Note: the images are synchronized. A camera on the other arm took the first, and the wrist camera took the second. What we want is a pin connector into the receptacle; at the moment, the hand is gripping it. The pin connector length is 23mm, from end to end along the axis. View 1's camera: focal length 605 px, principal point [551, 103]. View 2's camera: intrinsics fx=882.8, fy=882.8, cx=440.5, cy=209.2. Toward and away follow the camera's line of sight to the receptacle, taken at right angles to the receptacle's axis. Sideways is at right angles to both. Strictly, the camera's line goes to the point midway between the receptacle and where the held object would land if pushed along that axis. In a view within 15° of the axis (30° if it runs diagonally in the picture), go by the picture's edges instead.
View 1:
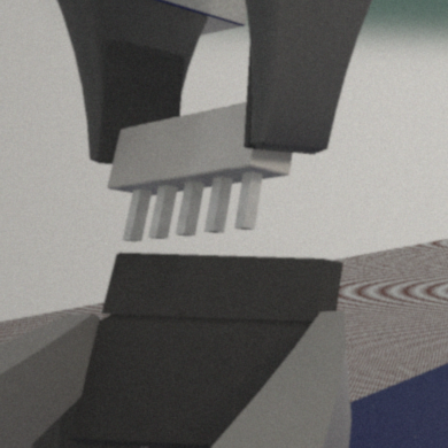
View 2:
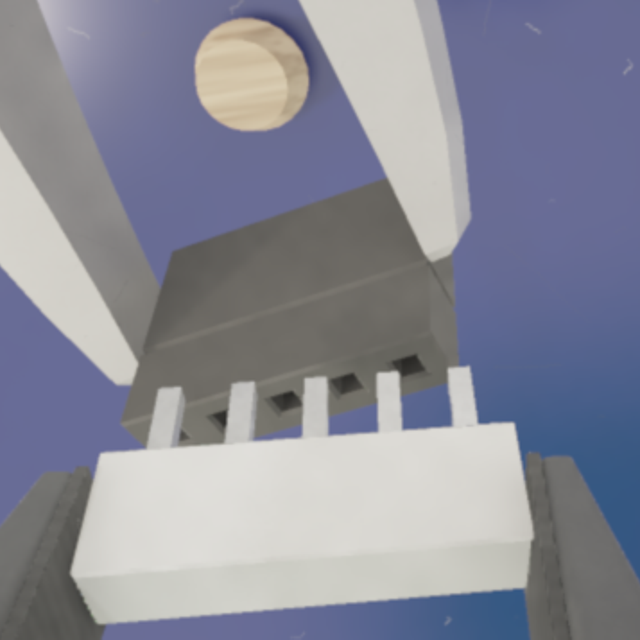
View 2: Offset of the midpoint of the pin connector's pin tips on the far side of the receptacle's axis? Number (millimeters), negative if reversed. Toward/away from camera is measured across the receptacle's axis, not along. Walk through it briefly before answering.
View 2: leading end at [316, 384], receptacle at [286, 404]
View 1: leading end at [185, 235], receptacle at [233, 257]
Let g be the gap along the axis, d the offset away from view 2's camera, and s the offset to the right in view 2
s ≈ 3.2 mm
In view 2 it looks -2.5 mm out along the axis: 0.79 g + 0.62 d - 0.01 s = -2.5
In view 1 it looks -8.9 mm across the axis (right is positive): 0.88 d - 0.47 s = -8.9
Solving: g = 3.5 mm, d = -8.4 mm
Answer: -8.4

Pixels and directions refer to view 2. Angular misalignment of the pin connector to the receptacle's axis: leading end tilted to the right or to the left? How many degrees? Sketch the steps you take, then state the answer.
Leading end at [316, 384]
20 mm back along its center line: [311, 549]
If it were straight, that would be at [300, 550]
The difference has a component of 11.3 px to the right
At about 10.62 px/mm, that's 11.3 / 10.62 = 1.1 mm
Its tail end leans asin(1.1 / 20) = 3° that way, so its leading end points to the left
Answer: 3° left

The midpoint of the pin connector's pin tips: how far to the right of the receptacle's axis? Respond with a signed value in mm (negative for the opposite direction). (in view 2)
3.2

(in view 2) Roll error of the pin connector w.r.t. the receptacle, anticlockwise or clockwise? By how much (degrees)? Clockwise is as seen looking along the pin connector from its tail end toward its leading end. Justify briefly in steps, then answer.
Across its leading end, its midline runs from [161, 395] to [469, 373]
Matched to the receptacle, that would run from [183, 429] to [459, 336]
So it's rolled about 21° clockwise
Answer: 21° clockwise
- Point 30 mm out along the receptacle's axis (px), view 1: [261, 113]
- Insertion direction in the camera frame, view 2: [-0.03, -0.63, 0.77]
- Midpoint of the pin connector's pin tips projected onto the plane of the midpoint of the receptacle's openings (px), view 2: [319, 360]
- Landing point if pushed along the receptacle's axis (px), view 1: [181, 253]

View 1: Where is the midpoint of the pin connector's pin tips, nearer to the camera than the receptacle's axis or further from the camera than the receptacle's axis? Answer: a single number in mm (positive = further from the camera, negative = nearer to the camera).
-0.9

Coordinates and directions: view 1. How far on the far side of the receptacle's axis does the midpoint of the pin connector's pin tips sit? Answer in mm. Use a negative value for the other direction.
-0.9

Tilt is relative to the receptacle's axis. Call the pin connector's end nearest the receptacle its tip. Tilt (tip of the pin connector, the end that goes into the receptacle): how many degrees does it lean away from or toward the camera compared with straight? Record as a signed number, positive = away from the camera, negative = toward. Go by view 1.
-2°

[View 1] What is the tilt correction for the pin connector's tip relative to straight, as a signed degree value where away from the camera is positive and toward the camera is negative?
+2°
